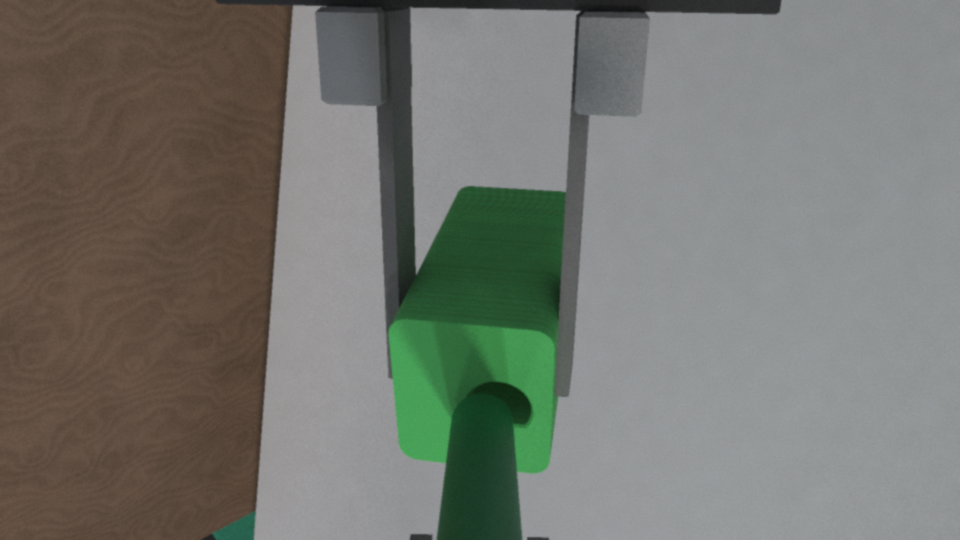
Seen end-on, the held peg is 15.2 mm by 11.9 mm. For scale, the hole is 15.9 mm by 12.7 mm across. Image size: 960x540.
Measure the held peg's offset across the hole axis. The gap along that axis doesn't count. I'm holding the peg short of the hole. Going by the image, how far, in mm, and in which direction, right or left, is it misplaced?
3 mm, left
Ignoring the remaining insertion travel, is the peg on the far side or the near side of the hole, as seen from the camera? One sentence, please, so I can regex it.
It is on the far side.
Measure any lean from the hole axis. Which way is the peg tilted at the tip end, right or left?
Left
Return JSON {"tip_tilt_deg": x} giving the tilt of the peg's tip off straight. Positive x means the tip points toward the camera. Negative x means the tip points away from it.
{"tip_tilt_deg": -19.4}
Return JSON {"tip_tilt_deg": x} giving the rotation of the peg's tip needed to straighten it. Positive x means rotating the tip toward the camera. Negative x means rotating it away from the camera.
{"tip_tilt_deg": 19.4}
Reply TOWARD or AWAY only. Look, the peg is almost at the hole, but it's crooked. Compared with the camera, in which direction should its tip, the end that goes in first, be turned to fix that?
TOWARD
